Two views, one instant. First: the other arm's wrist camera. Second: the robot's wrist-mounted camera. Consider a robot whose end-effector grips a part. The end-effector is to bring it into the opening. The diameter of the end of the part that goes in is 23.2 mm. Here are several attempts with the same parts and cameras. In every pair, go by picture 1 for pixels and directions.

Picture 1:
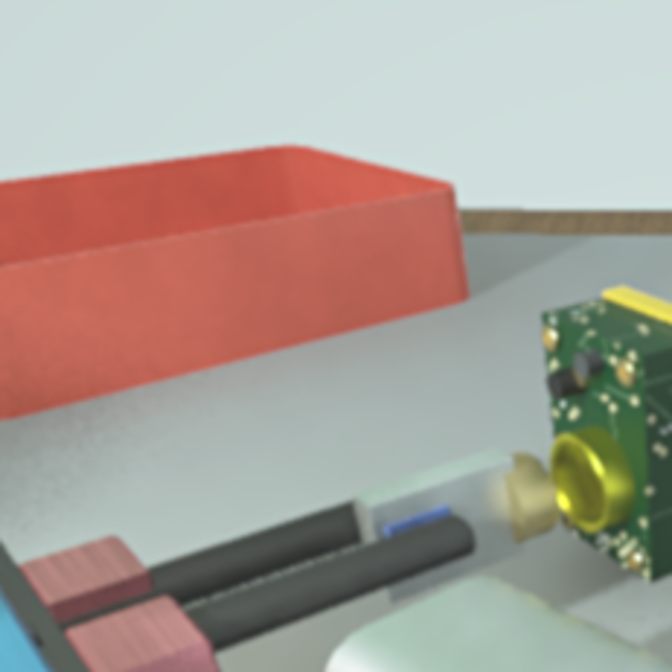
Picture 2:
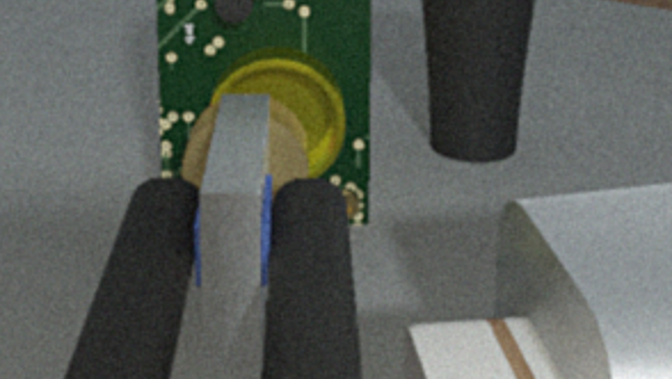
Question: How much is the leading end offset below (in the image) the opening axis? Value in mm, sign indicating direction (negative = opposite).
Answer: -2

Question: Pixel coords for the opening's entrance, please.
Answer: [577, 485]

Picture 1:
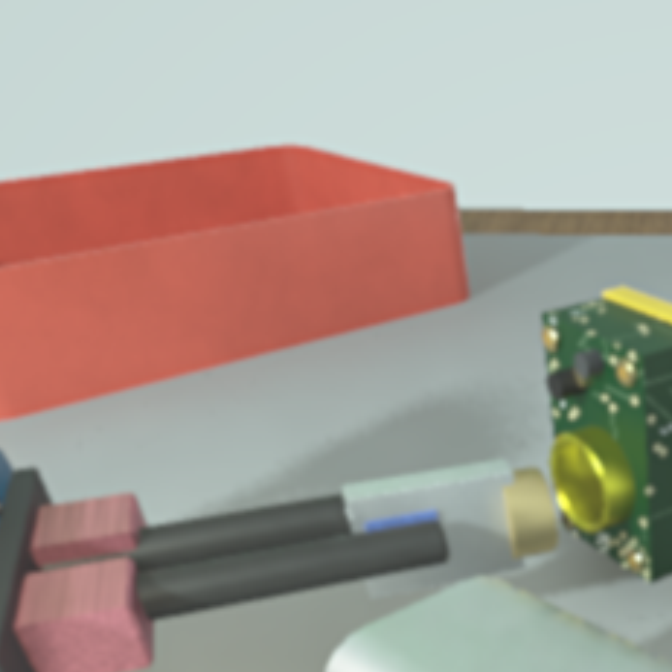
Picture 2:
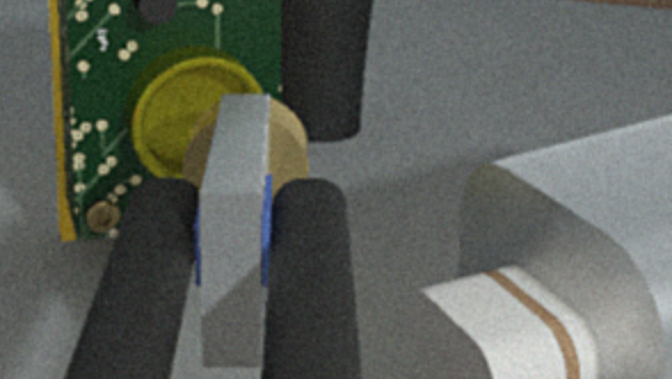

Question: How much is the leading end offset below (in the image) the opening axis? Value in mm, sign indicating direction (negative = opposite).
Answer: 3

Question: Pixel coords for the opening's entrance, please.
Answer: [577, 485]

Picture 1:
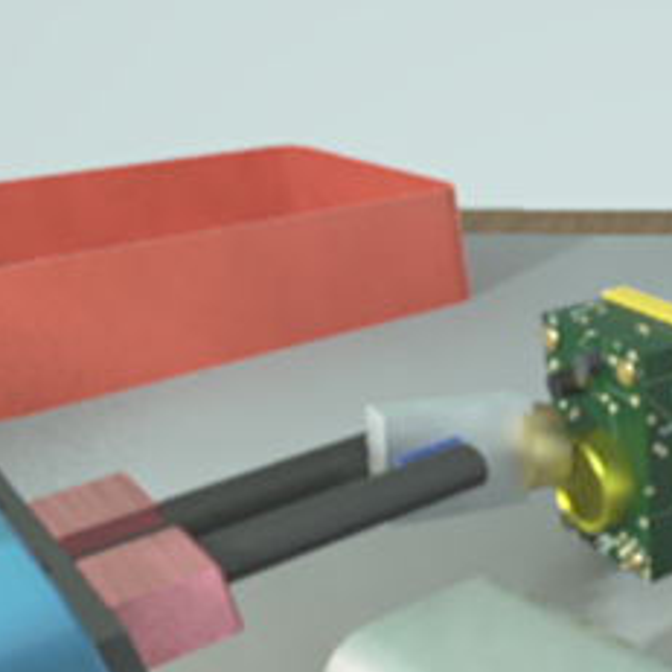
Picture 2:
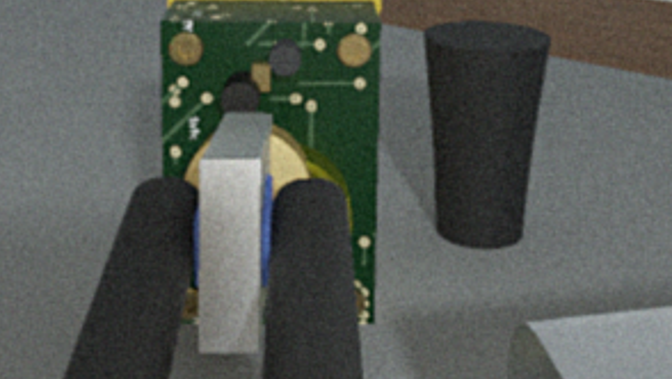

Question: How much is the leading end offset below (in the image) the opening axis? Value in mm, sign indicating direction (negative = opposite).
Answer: -13

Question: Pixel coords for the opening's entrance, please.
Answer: [577, 485]

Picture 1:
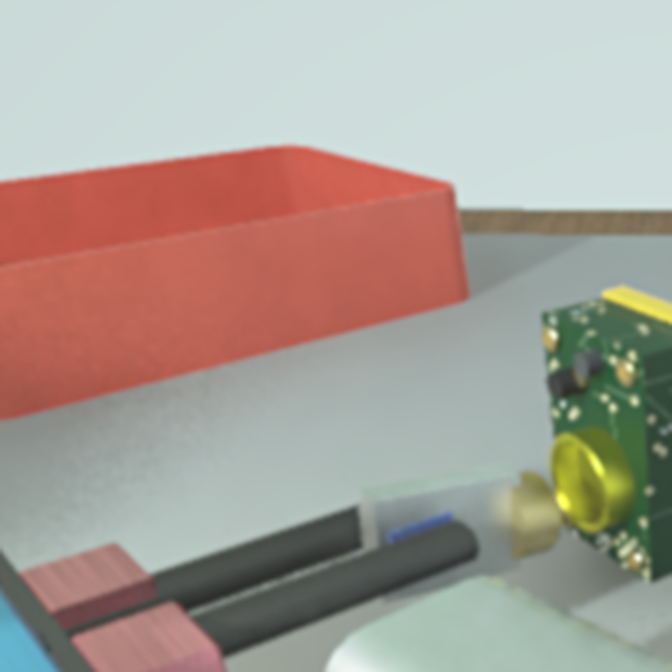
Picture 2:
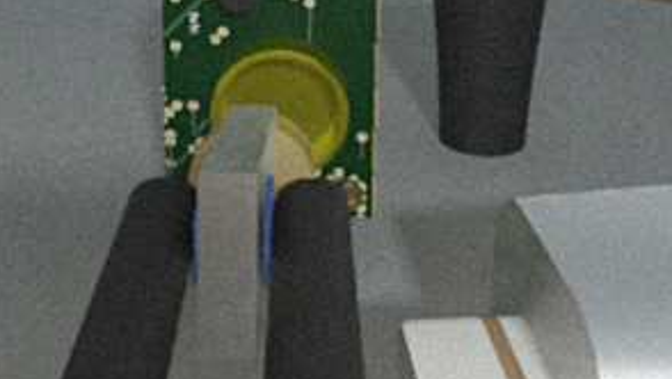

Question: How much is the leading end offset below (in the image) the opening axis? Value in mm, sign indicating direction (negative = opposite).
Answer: 3

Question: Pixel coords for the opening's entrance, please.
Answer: [577, 485]

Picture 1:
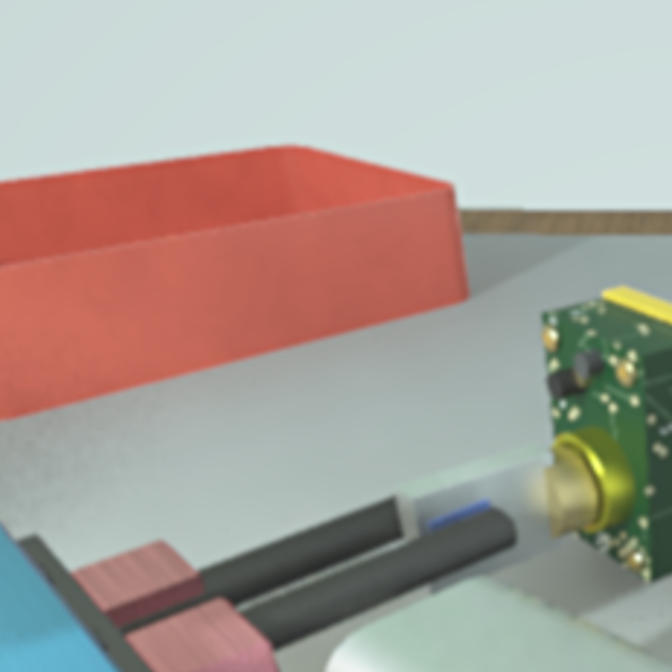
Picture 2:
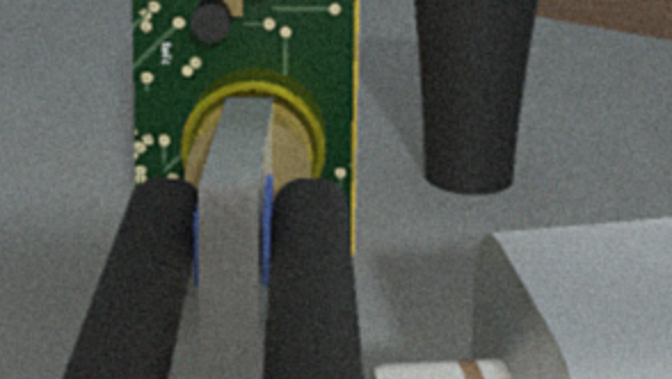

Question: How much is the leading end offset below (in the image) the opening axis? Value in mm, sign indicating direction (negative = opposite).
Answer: 0

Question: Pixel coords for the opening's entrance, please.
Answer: [577, 485]
